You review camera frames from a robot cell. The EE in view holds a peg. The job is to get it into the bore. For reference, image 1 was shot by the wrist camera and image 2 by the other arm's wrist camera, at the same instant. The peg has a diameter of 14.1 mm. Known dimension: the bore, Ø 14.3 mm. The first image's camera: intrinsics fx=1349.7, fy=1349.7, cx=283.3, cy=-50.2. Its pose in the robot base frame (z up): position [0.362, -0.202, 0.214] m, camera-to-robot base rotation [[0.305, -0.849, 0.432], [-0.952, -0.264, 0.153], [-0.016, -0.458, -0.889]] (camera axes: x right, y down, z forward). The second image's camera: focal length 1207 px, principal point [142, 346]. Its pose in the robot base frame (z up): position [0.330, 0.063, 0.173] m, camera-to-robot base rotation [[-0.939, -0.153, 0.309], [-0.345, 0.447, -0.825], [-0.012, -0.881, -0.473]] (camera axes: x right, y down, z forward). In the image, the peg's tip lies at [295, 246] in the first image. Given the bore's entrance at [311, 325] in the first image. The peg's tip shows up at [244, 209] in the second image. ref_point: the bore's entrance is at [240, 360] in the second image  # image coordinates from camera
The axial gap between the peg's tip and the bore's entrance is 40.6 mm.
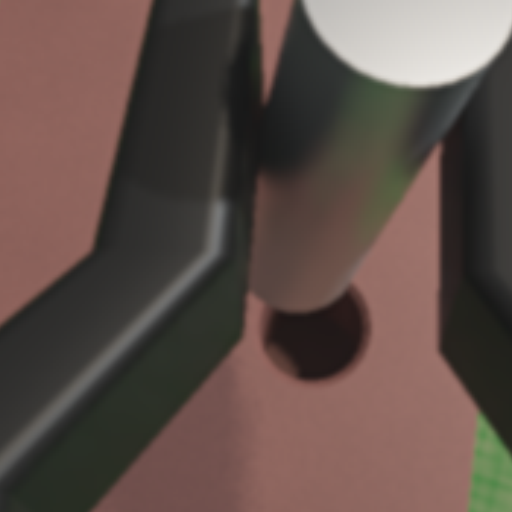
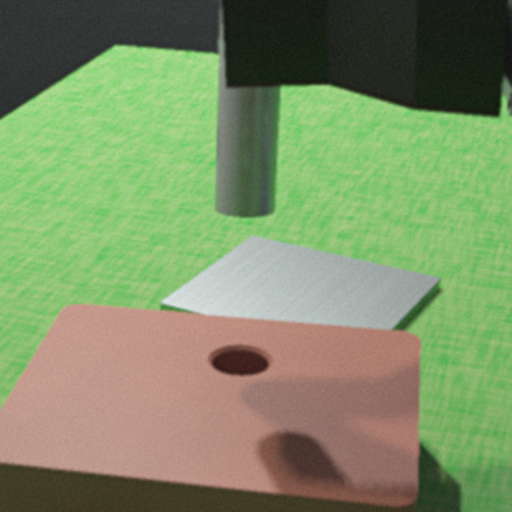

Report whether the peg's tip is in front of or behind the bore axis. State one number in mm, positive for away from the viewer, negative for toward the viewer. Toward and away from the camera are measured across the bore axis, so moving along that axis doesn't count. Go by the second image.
-2

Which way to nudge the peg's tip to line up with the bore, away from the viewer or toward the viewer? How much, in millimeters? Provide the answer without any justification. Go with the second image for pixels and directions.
Away, 2 mm

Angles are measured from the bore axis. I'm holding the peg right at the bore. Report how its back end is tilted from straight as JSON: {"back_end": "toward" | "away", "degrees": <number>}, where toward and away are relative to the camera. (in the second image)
{"back_end": "away", "degrees": 6.7}

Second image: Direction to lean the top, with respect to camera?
Toward the camera.

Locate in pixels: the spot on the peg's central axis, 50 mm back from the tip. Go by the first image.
[366, 82]

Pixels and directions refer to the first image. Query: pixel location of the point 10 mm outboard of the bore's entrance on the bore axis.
[311, 309]

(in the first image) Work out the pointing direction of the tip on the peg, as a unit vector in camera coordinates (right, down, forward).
[-0.10, 0.44, 0.89]

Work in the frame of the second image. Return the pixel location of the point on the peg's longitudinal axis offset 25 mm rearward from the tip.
[248, 101]

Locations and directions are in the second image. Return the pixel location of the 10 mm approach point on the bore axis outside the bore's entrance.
[241, 324]

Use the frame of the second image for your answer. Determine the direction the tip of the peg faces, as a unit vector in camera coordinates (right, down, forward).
[-0.01, 0.93, 0.37]

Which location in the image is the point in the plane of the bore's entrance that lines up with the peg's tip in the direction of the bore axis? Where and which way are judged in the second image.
[240, 363]

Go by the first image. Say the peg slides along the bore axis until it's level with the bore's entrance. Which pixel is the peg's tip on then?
[298, 325]
